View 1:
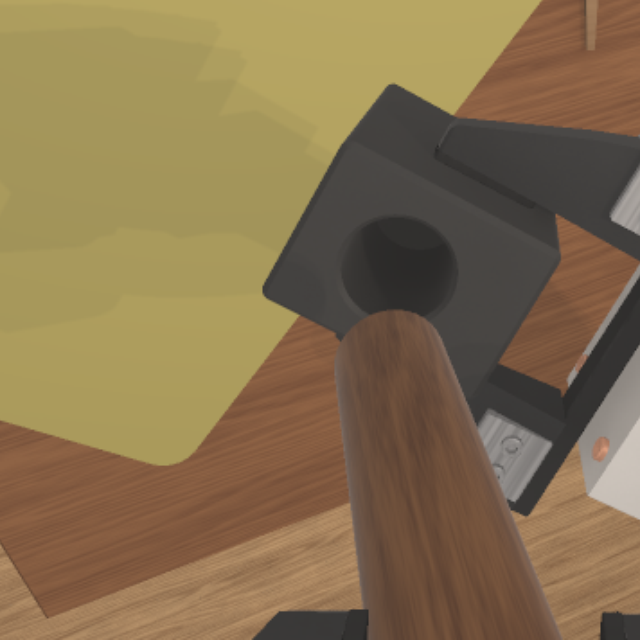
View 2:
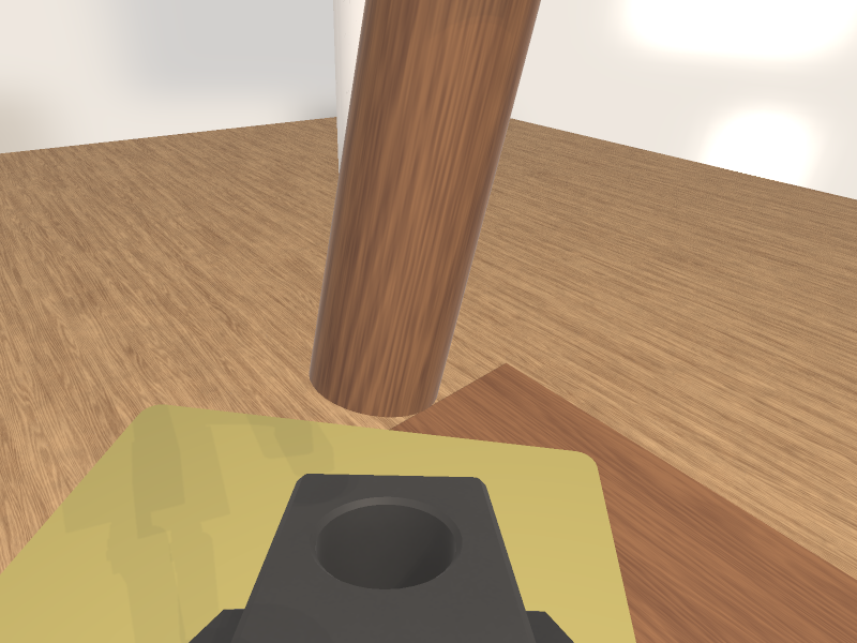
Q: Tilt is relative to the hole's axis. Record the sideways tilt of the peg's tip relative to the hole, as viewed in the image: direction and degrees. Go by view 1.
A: Left, 13.4°
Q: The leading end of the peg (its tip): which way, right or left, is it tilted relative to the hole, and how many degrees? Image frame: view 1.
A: Left, 13.4°
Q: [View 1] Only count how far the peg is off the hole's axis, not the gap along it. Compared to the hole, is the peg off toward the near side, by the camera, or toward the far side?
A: Toward the far side, 3.3 mm.
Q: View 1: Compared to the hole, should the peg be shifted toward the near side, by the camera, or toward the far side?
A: Toward the near side, 3.3 mm.
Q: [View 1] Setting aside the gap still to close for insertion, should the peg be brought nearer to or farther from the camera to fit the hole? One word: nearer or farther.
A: nearer
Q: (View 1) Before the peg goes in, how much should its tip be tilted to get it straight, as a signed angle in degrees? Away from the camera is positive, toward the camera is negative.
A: -6.7°
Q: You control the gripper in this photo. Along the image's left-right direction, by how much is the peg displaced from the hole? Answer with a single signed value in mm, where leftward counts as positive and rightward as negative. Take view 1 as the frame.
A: -3.6 mm
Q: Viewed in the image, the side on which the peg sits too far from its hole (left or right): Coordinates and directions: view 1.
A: Right
